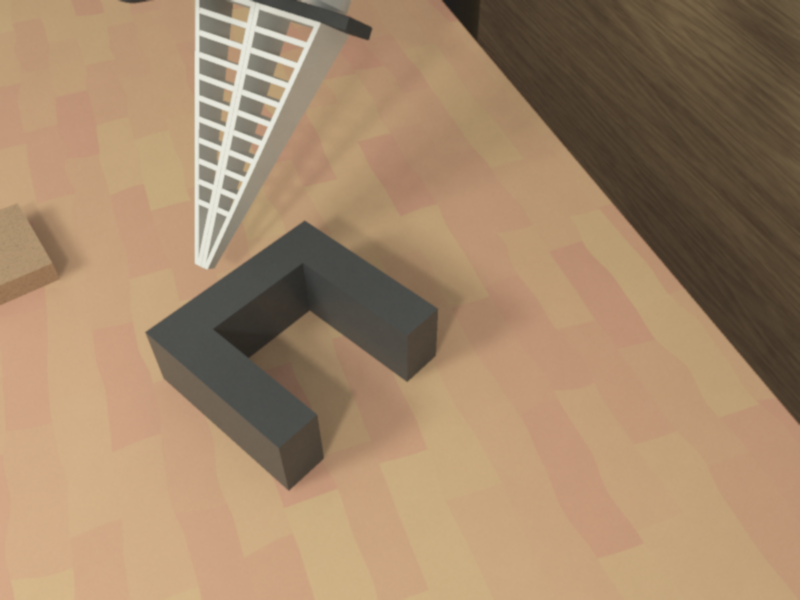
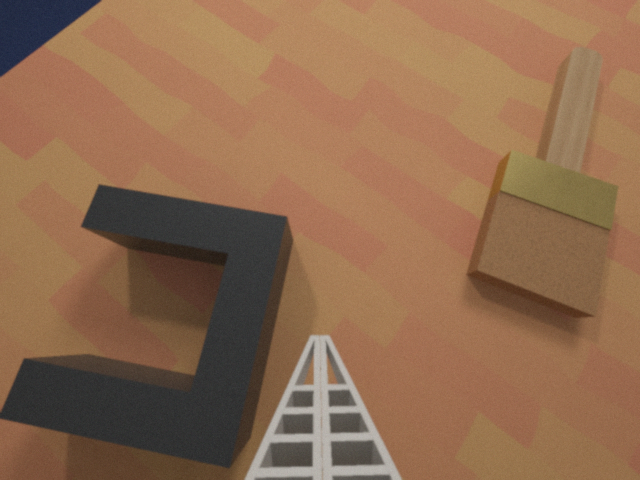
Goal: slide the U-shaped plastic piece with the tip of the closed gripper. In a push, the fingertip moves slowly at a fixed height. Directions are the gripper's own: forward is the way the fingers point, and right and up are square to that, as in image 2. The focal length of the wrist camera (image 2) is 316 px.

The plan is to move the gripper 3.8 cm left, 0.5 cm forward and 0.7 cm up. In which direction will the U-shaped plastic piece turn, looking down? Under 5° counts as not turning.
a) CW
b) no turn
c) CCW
b

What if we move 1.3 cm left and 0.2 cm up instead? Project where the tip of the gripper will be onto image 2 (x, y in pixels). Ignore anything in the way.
(287, 337)

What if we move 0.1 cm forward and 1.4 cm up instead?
(319, 310)

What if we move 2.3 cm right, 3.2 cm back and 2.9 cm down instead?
(388, 467)

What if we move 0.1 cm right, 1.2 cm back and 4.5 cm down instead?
(324, 444)

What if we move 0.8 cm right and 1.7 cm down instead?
(338, 372)

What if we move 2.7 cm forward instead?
(319, 306)
